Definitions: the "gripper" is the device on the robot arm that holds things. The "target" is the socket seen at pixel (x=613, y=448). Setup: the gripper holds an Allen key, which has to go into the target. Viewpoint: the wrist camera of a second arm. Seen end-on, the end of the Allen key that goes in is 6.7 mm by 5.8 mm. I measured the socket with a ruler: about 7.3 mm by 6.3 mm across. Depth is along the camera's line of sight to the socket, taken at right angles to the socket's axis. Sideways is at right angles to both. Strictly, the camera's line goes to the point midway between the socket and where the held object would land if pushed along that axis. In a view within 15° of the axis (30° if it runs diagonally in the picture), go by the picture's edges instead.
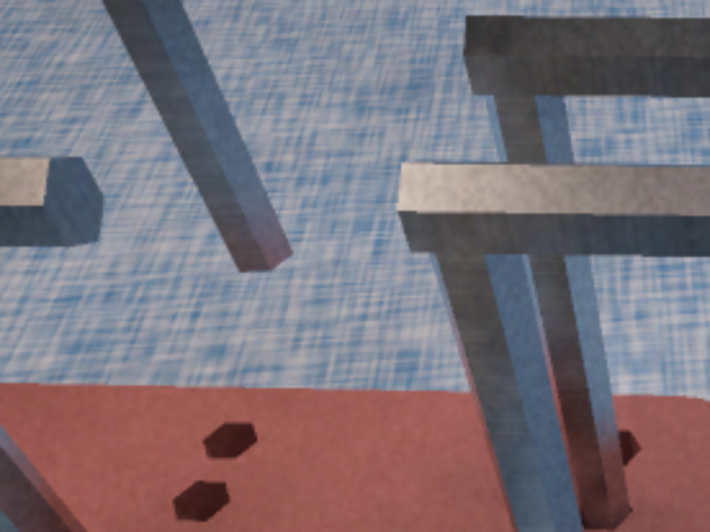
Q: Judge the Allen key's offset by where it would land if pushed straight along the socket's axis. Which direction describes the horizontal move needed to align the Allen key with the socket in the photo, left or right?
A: Right
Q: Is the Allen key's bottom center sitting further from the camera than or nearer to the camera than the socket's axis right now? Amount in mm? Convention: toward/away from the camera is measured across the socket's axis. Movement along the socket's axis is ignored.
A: 13.4 mm further
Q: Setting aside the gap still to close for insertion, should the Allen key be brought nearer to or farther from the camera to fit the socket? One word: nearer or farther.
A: nearer
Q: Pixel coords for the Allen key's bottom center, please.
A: [263, 256]
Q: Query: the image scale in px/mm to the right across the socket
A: 7.8
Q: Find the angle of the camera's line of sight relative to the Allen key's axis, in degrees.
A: 55
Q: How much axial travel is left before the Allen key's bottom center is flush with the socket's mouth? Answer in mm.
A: 30.0 mm
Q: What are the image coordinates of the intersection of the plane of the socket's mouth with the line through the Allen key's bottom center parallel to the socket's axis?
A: [348, 444]
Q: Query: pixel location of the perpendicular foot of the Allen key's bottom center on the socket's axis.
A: [581, 259]
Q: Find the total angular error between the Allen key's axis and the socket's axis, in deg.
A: 2
